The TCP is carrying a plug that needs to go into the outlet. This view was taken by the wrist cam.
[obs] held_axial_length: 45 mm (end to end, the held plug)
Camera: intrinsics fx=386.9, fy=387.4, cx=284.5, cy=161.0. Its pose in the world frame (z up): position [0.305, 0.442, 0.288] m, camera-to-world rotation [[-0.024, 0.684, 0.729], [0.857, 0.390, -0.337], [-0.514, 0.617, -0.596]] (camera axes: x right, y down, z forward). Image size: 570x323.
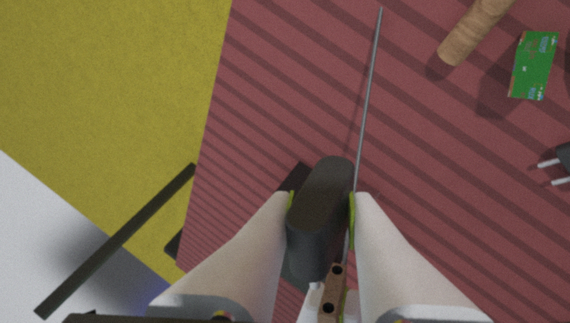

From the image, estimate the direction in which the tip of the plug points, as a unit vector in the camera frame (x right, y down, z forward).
[0.08, 0.78, 0.63]

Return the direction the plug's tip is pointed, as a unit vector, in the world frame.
[0.99, 0.16, 0.07]

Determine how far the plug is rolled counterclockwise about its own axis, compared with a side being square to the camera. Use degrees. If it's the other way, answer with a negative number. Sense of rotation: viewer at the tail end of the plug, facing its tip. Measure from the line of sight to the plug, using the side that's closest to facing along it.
-21

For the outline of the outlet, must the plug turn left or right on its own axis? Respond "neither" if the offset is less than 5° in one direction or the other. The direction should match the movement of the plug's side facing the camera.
Right

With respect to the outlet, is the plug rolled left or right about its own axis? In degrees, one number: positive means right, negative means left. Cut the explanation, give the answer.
-8

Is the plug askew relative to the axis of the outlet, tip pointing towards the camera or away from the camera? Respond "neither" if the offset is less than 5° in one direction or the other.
neither

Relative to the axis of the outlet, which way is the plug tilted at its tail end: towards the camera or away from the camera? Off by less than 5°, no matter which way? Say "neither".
neither

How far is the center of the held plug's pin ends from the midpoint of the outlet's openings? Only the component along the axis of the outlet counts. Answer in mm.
11.9 mm

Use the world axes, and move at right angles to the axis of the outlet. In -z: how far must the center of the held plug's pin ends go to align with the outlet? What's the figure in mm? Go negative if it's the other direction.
0.0

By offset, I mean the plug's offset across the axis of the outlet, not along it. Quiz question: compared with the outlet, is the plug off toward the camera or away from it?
Away from it

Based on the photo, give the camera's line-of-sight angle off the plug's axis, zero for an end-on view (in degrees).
36°

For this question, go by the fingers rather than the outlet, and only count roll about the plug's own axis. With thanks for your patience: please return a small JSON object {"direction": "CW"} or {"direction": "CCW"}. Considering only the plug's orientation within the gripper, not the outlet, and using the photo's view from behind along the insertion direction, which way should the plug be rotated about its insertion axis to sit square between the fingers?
{"direction": "CCW"}

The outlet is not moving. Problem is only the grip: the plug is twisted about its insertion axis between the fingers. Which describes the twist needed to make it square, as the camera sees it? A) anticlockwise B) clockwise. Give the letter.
A

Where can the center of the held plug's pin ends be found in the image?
(323,267)

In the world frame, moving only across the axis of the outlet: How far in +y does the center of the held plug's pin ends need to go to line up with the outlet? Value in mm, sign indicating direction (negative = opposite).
4.4

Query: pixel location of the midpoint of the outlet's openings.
(332,288)

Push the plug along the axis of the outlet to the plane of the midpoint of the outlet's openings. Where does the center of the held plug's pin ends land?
(323,283)

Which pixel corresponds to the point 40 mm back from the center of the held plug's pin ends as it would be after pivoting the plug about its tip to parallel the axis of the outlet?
(322,198)

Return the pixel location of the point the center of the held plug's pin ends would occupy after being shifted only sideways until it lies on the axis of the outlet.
(333,271)
